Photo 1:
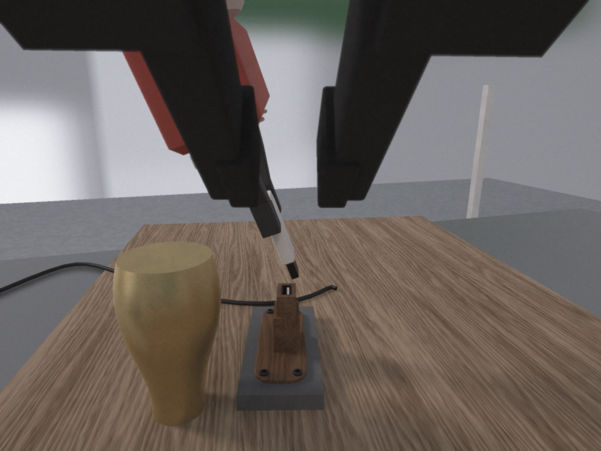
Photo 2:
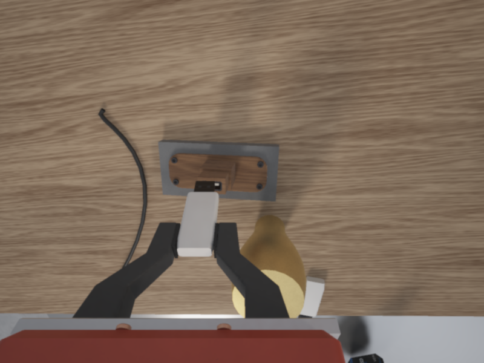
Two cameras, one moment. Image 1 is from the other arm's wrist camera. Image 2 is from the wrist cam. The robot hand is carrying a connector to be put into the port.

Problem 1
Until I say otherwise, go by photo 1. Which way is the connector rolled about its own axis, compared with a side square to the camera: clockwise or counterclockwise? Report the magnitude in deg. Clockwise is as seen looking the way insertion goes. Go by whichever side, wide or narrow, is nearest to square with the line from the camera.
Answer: clockwise, 9°
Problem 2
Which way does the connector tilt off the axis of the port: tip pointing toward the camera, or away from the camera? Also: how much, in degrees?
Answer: away, 7°
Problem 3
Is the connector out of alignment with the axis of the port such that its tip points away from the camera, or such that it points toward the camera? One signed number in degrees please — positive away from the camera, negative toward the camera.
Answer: 7
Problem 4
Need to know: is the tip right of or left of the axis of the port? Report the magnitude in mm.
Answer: right, 5.3 mm
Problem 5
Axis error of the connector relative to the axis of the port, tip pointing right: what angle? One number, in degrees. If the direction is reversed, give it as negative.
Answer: 19
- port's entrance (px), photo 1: (286, 289)
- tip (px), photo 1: (295, 273)
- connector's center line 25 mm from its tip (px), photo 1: (281, 237)
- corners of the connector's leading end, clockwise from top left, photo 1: (291, 269), (298, 267), (299, 277), (291, 279)
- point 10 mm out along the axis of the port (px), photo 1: (286, 274)
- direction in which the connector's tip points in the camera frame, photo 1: [0.33, 0.87, 0.37]
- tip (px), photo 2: (205, 183)
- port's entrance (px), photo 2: (211, 185)
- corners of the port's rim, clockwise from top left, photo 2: (202, 182), (220, 183), (220, 189), (202, 188)
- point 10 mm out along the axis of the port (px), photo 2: (208, 191)
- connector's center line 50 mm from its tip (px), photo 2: (195, 248)
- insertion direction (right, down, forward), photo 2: [0.11, -0.34, 0.93]
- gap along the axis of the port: 9.9 mm
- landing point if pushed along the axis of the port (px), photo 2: (209, 178)
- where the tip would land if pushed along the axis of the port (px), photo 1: (295, 288)
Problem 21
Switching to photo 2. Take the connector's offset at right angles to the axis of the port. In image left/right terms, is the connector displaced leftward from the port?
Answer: Yes
